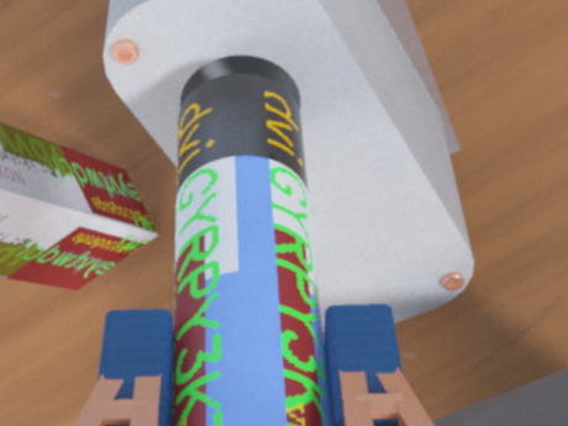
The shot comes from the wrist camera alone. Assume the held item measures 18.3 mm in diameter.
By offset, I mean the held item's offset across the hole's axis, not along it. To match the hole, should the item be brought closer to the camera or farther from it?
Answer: Farther
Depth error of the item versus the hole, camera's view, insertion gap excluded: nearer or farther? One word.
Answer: nearer
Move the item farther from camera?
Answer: Yes
